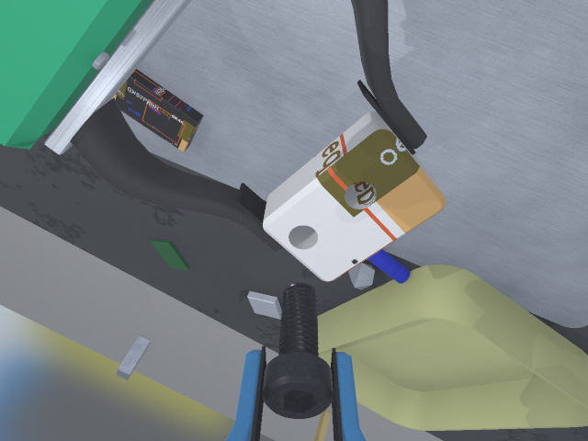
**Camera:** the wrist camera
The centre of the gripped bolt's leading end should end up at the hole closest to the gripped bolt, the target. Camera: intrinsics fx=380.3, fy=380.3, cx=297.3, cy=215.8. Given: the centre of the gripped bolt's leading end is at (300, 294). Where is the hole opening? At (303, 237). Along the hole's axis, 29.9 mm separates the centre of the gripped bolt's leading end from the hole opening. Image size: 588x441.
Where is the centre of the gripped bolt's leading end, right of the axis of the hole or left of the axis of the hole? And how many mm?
Left, 1 mm

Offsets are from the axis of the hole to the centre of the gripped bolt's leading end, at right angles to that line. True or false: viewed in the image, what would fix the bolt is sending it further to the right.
True

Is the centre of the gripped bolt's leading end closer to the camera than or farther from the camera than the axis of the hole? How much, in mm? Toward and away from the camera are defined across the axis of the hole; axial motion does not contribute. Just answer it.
Closer, 1 mm

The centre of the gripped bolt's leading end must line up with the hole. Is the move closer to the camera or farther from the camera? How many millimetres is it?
Farther, 1 mm

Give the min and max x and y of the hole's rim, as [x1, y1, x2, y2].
[288, 225, 318, 249]

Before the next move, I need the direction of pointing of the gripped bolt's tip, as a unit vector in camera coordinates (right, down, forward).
[0.02, -0.53, 0.85]

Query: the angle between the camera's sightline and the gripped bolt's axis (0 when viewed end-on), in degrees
44 degrees

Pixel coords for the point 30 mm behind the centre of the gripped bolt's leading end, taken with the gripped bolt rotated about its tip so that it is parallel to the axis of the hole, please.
(297, 389)

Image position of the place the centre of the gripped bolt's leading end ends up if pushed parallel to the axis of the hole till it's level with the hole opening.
(301, 234)
